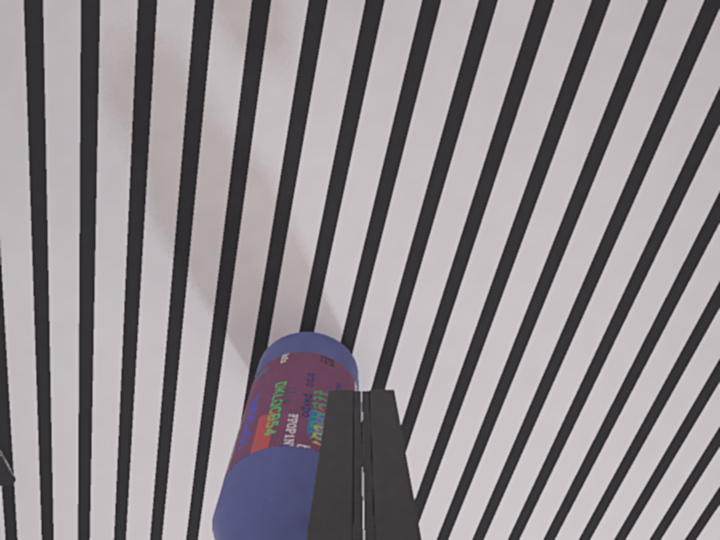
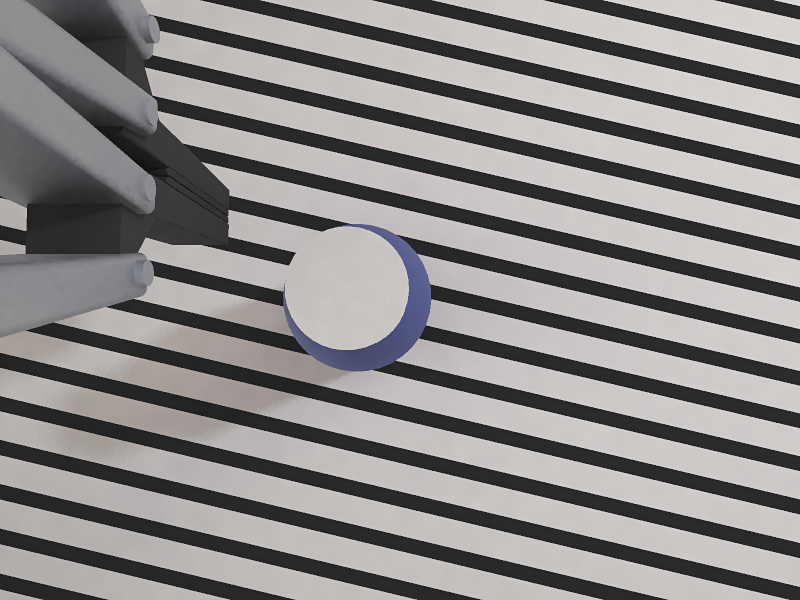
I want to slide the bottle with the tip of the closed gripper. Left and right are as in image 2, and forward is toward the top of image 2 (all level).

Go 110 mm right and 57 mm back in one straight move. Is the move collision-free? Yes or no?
No
